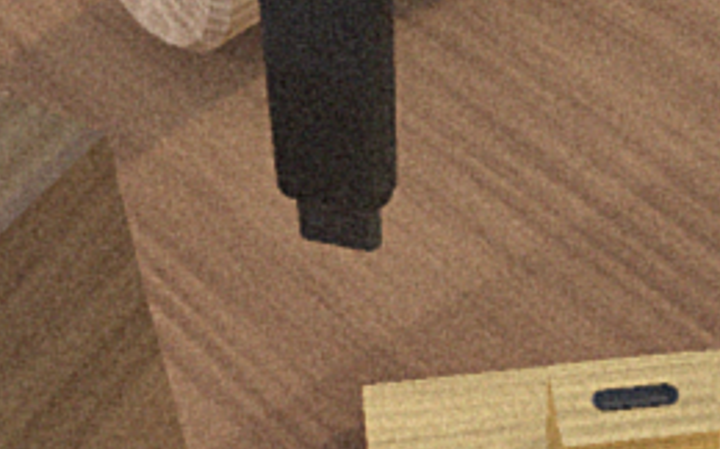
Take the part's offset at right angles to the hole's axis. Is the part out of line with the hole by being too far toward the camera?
No

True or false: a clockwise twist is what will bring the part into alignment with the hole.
False

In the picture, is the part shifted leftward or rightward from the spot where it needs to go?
It's shifted leftward.

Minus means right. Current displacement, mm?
28.4 mm
